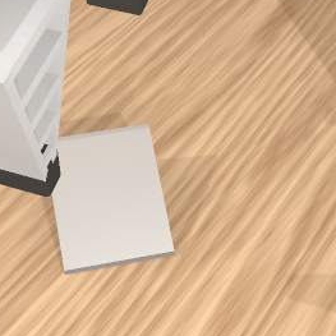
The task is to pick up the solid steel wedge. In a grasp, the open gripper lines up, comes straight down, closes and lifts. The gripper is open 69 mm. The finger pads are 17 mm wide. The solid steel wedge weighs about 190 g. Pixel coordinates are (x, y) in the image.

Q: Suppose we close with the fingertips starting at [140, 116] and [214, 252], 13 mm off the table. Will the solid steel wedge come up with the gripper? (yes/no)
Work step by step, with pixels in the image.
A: Way in: clear.
The fingers overlap it by 9 mm from their tips.
They meet a corner or a slope.
That's too steep for friction to hold.
Answer: no
